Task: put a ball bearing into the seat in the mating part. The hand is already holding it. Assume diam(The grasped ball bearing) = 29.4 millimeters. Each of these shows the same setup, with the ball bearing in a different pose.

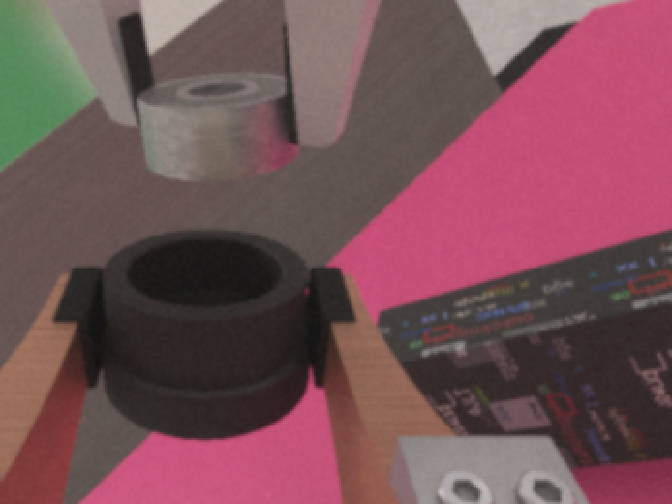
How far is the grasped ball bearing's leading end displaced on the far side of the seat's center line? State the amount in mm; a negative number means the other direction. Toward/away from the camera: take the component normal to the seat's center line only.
7.8
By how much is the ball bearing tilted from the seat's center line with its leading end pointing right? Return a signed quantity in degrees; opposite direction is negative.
4.8
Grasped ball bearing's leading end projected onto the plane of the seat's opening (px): (222, 251)
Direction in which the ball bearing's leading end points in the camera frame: [0.08, 0.90, 0.42]

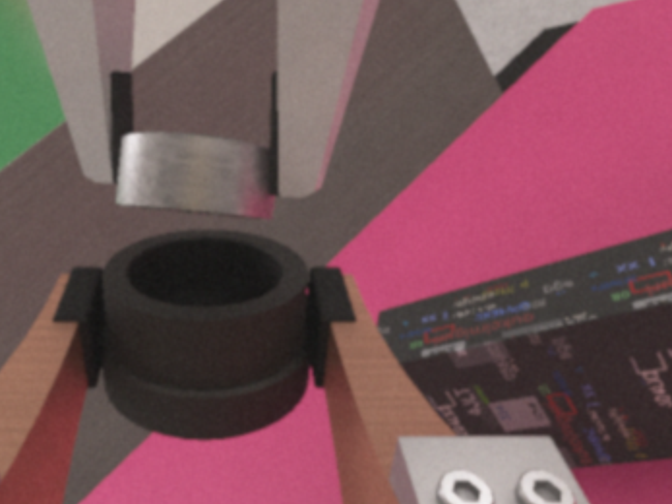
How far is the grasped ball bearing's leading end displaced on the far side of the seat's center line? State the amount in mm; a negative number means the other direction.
1.0
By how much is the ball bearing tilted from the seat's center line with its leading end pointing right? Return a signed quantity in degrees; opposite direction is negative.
-6.5
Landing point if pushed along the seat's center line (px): (195, 265)
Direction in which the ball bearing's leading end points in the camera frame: [-0.10, 1.00, -0.01]

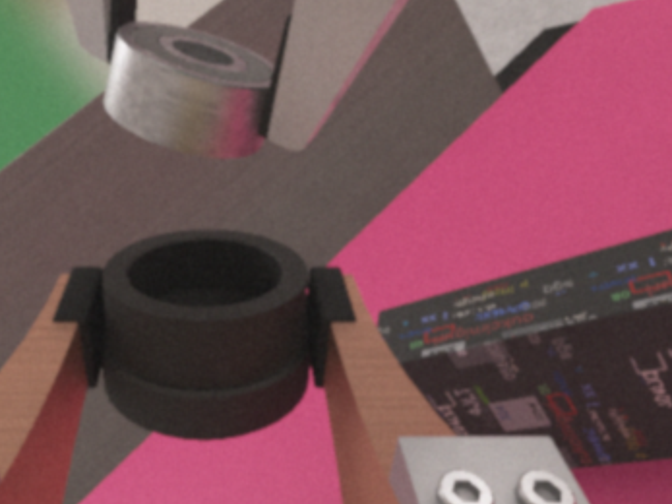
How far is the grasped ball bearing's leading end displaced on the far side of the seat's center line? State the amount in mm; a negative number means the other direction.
3.3
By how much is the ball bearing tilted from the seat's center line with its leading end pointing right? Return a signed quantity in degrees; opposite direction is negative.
-16.1
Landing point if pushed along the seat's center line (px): (188, 260)
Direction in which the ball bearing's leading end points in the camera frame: [-0.28, 0.82, 0.49]

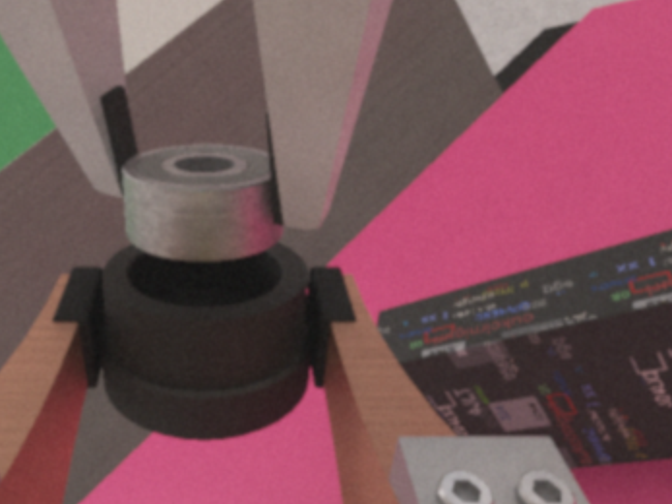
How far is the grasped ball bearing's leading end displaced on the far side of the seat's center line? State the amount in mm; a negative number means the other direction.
0.0
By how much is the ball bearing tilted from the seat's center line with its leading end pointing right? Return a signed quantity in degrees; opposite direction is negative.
0.0
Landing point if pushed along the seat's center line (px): (205, 267)
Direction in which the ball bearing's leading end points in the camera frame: [0.00, 0.93, 0.37]

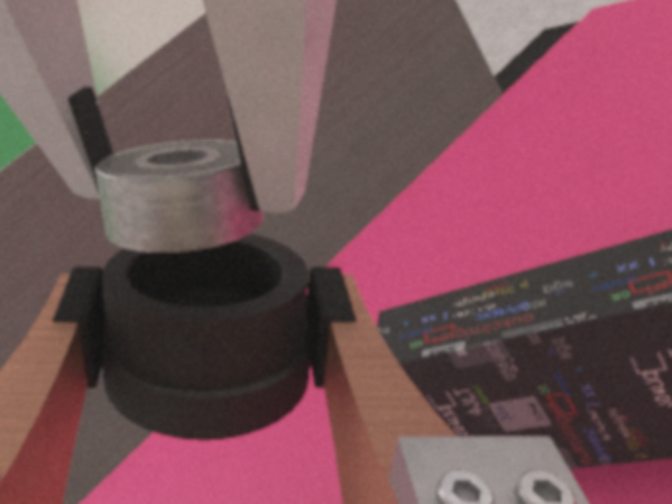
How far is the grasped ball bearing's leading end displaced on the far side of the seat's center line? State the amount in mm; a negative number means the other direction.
-0.4
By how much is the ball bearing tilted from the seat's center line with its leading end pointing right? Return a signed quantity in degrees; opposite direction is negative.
4.7
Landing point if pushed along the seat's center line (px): (186, 269)
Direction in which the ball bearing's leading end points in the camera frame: [0.08, 0.94, 0.33]

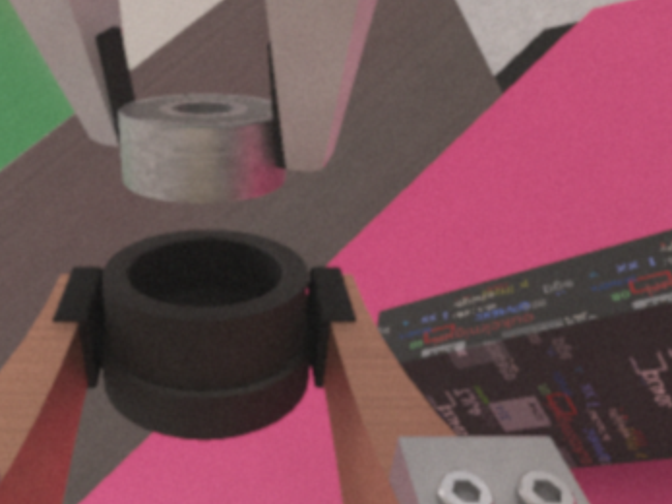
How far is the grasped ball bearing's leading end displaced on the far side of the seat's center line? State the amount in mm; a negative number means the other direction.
0.0
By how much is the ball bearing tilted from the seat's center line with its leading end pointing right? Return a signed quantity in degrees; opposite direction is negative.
0.0
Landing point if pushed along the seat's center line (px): (205, 267)
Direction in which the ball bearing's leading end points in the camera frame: [0.00, 0.93, 0.37]

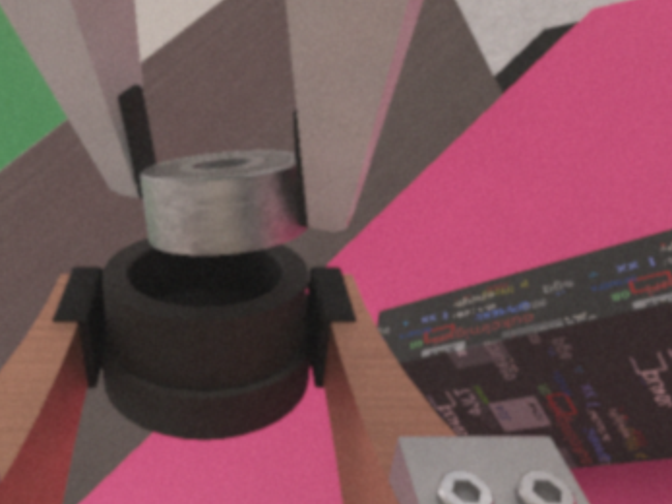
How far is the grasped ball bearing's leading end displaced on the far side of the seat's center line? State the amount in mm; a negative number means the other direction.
-2.2
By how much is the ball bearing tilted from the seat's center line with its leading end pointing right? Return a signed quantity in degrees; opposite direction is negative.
5.4
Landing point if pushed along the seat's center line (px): (228, 272)
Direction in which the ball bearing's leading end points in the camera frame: [0.10, 0.96, 0.25]

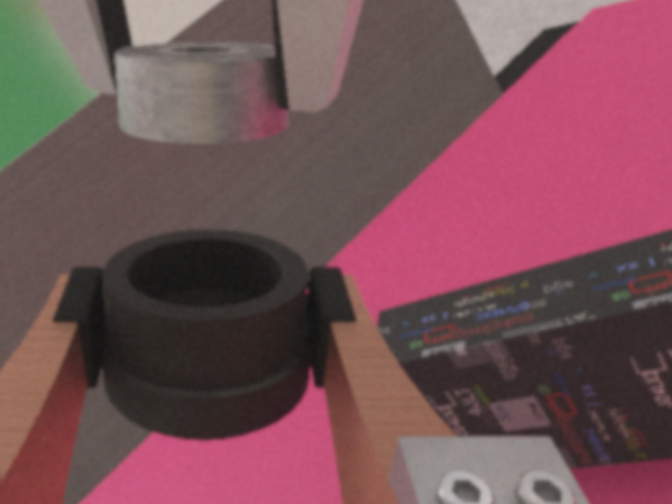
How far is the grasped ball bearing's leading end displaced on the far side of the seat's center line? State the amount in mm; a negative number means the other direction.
-0.1
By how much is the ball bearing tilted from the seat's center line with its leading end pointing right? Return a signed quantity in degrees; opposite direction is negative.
0.0
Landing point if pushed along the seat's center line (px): (205, 267)
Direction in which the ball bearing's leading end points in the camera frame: [0.00, 0.93, 0.37]
